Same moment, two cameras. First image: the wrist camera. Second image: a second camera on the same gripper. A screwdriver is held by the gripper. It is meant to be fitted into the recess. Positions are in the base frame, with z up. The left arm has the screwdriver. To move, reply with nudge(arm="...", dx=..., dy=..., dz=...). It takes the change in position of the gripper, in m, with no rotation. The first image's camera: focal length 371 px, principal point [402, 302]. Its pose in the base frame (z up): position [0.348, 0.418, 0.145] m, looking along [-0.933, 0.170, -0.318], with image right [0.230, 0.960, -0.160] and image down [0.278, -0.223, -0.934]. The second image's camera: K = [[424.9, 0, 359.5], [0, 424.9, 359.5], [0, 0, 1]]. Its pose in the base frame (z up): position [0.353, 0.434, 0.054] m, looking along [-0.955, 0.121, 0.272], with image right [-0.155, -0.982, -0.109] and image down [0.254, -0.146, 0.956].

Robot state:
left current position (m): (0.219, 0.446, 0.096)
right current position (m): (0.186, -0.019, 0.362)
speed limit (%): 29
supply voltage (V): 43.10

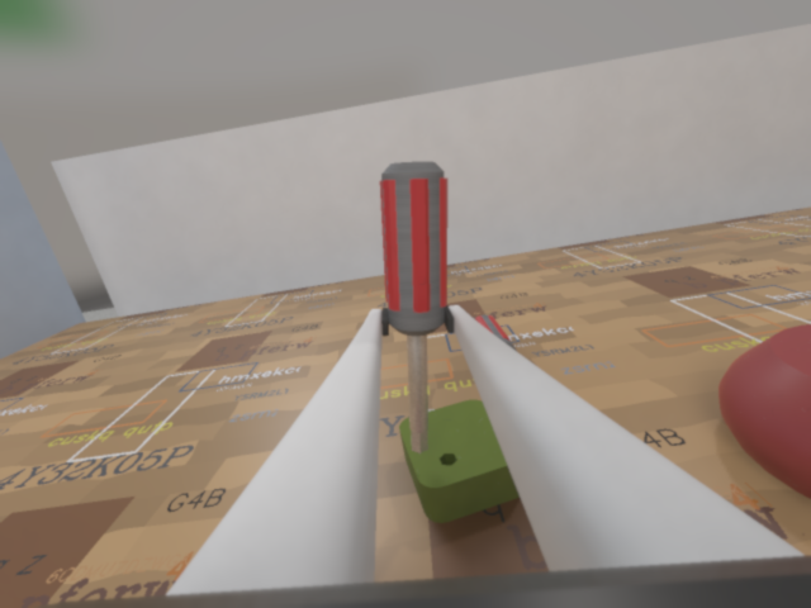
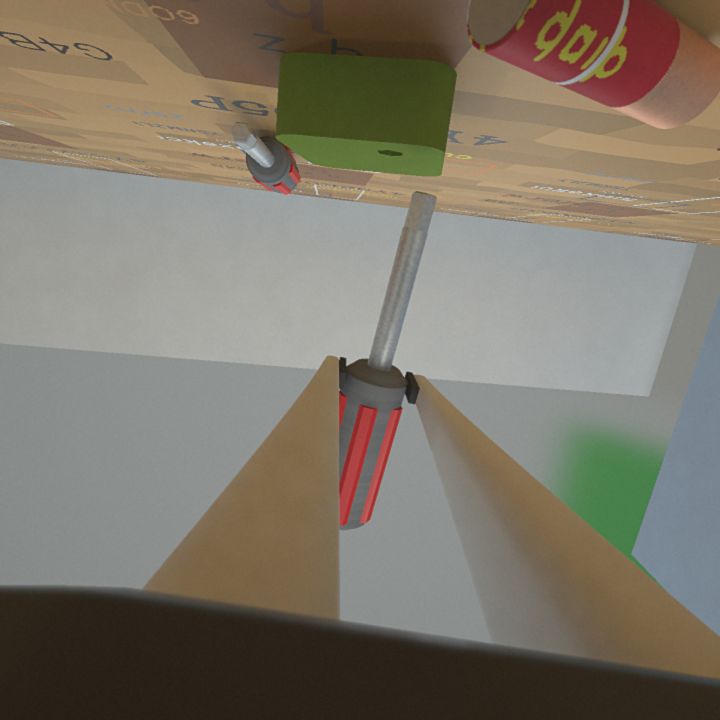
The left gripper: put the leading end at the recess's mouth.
nudge(arm="left", dx=0.000, dy=0.011, dz=-0.010)

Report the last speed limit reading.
29%
